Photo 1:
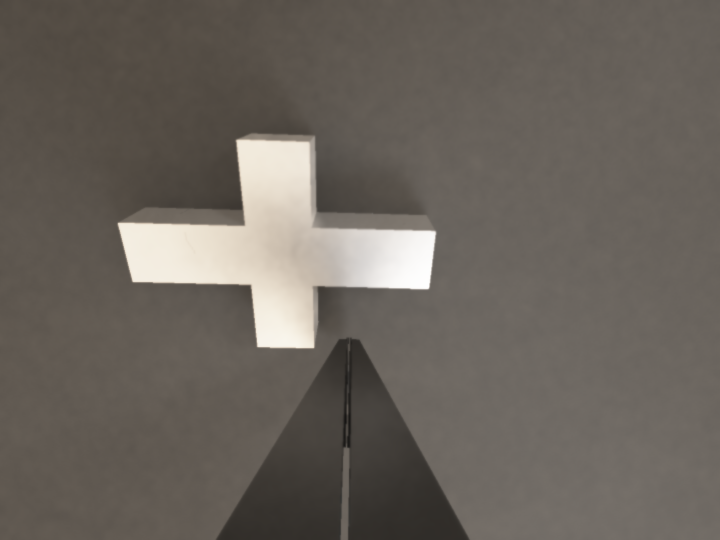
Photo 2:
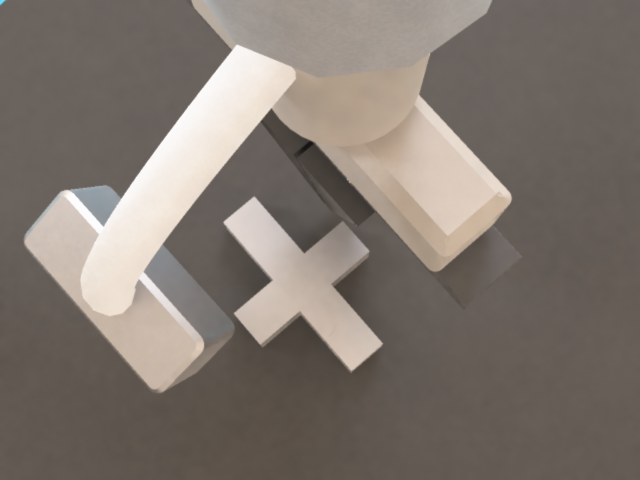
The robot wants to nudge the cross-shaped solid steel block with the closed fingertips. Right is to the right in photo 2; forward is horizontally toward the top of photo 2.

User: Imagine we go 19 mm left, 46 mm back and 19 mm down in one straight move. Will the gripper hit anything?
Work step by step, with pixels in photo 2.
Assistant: Path of the gripper's tip: [337, 196] to [291, 317]
Height above the table: 7 mm to -11 mm
After 12 mm, a finger hits the cross-shaped solid steel block at [321, 239].
Answer: Yes.
